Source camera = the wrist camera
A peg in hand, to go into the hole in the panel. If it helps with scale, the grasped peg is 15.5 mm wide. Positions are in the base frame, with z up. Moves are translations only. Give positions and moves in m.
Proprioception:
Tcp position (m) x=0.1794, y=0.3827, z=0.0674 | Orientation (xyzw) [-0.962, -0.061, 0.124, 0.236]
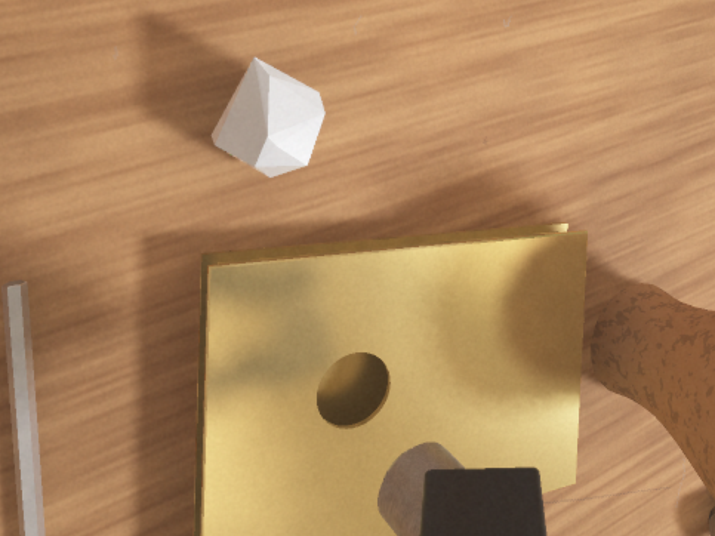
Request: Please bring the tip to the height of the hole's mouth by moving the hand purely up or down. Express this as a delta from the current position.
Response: x=0.0000, y=0.0000, z=-0.0368
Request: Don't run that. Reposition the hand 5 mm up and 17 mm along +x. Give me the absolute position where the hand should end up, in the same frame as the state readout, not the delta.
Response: x=0.1964, y=0.3827, z=0.0724
